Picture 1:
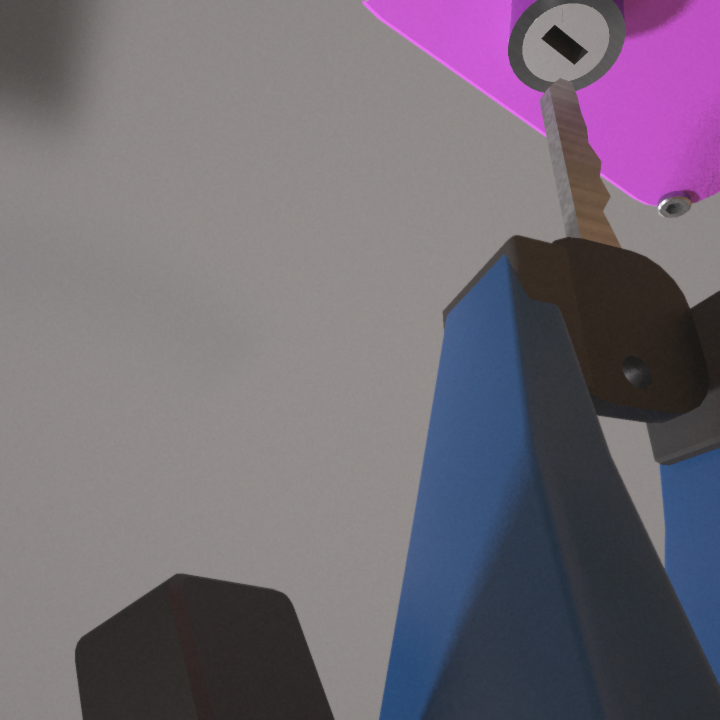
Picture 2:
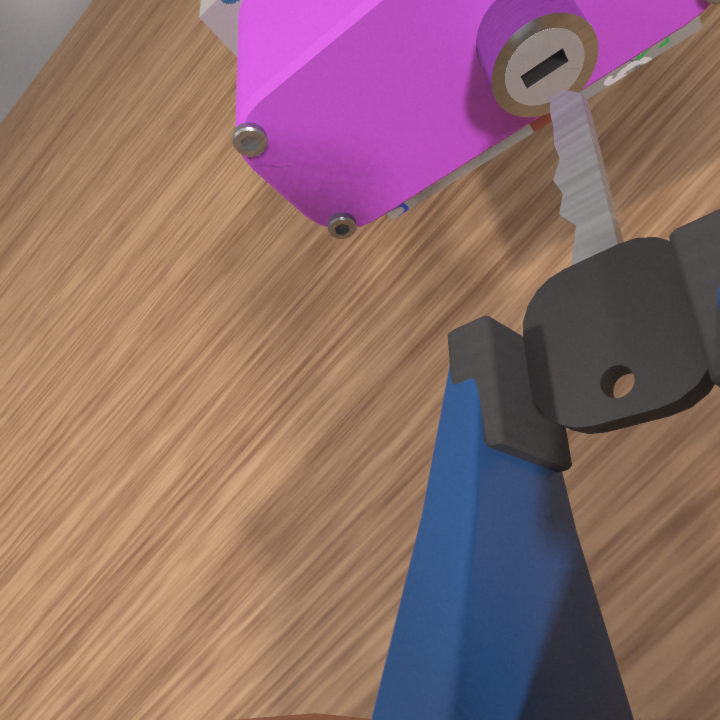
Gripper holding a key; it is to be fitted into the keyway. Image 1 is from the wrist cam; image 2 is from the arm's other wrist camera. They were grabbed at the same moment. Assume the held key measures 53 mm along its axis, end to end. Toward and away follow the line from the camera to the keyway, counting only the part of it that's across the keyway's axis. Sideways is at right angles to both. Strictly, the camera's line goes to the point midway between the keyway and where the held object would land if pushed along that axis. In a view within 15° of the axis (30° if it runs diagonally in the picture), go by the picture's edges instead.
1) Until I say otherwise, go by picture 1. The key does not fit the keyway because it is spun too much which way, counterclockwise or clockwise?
counterclockwise

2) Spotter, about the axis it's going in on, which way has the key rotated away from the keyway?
Counterclockwise

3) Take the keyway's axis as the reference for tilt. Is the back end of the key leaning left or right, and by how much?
Right, 9.0°

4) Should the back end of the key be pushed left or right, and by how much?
Left, 9.0°

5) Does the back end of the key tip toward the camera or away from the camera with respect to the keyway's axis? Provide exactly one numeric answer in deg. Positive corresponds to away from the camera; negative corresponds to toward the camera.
5.0

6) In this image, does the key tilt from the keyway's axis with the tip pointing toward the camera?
Yes

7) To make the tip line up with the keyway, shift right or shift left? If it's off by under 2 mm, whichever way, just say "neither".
neither

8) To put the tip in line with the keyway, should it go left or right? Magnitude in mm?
0 mm
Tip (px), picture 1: (561, 86)
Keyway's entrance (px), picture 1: (564, 45)
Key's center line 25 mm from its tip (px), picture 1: (589, 215)
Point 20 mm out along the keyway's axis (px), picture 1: (563, 130)
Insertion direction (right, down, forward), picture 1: [0.17, -0.86, 0.48]
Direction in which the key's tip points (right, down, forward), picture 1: [0.00, -0.89, 0.45]
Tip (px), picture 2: (560, 98)
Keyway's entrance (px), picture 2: (544, 68)
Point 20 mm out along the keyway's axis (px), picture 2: (583, 141)
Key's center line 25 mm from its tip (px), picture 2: (588, 226)
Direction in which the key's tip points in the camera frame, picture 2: [0.00, -0.89, 0.45]
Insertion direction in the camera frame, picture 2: [-0.11, -0.82, 0.57]
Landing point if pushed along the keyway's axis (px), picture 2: (542, 65)
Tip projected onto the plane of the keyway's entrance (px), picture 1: (561, 48)
